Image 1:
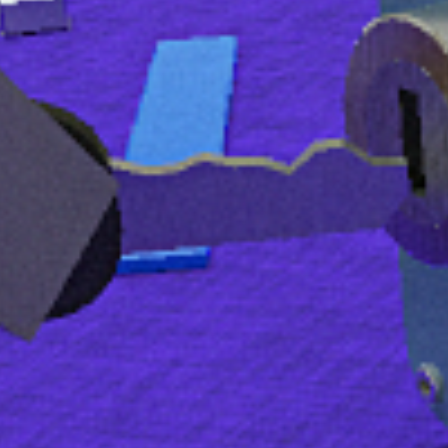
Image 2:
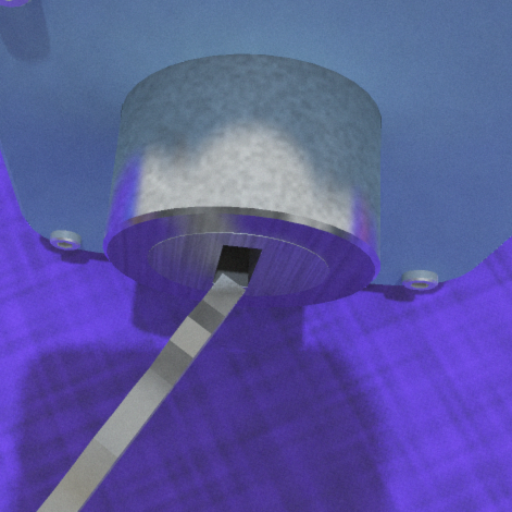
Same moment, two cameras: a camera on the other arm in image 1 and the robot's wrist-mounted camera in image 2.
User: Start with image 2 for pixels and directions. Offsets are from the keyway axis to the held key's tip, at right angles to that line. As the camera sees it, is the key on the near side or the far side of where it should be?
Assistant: the far side

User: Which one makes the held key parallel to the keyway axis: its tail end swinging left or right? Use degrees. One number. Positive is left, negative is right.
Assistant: -31

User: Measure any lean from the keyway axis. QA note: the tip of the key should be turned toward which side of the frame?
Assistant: Left

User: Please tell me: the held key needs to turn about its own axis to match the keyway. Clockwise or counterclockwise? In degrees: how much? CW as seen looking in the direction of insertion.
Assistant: Counterclockwise, 3 deg

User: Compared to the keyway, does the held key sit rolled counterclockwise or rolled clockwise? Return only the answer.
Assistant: Clockwise
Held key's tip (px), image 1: x=407, y=174
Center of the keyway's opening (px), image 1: x=412, y=143
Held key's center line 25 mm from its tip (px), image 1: x=125, y=202
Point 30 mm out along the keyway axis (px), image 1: x=113, y=223
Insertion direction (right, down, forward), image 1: [0.81, -0.31, 0.50]
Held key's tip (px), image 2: x=231, y=285
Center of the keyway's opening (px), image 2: x=235, y=266
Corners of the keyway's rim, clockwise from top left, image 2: x=223, y=244, x=262, y=248, x=247, y=286, x=212, y=282
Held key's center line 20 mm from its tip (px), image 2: x=86, y=475
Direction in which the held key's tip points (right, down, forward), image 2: [0.63, -0.73, 0.25]
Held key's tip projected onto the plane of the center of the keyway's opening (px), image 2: x=232, y=277
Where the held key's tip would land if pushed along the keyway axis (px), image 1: x=414, y=172

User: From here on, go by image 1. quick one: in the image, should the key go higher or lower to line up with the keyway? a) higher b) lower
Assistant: a

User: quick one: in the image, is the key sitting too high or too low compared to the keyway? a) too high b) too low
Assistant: b
